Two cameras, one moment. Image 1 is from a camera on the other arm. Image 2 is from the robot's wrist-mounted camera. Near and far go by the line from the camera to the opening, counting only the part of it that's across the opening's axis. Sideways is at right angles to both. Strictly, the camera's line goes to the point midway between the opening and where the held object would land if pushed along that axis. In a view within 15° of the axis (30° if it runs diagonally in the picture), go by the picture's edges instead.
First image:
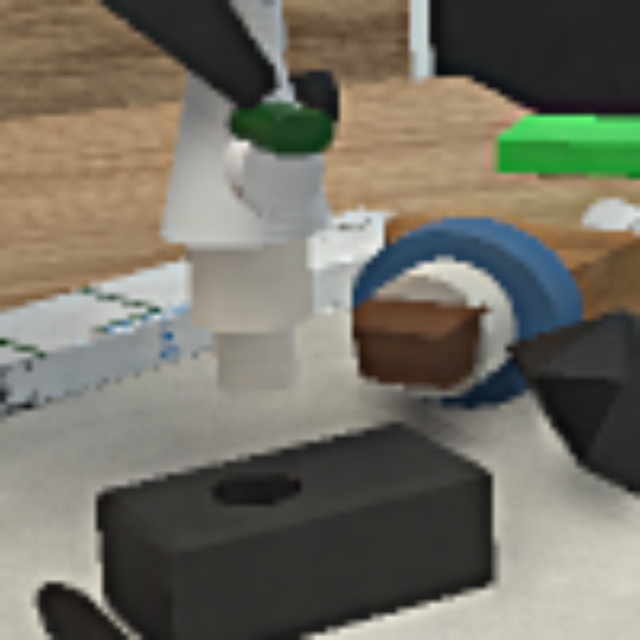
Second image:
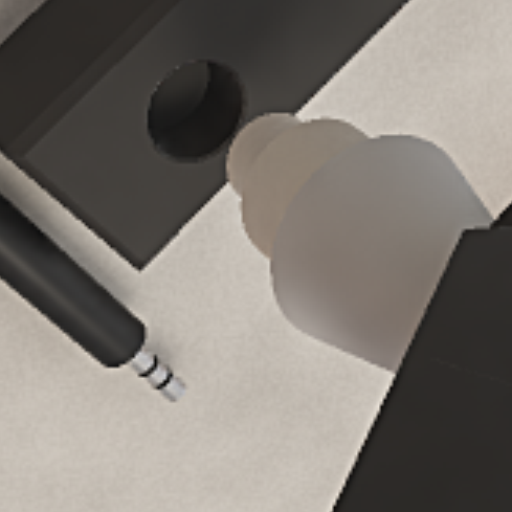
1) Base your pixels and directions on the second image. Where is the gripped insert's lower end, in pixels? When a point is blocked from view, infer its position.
(268, 156)

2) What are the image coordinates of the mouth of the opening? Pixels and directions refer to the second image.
(197, 112)

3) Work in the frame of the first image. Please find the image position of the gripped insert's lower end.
(257, 383)

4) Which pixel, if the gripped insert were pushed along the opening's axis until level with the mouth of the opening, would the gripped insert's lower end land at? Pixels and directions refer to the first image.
(264, 486)

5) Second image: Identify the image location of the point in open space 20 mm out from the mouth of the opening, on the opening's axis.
(280, 184)

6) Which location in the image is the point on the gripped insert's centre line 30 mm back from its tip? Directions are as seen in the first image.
(242, 167)

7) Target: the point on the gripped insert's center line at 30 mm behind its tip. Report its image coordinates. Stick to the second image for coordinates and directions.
(417, 278)

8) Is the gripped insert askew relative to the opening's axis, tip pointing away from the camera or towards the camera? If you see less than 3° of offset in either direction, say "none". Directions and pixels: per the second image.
none

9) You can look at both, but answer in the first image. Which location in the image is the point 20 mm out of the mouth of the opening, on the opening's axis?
(245, 351)

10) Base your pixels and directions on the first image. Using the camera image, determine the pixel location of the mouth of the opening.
(255, 489)

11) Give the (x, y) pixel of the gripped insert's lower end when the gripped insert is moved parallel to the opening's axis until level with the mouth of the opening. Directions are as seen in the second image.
(206, 104)
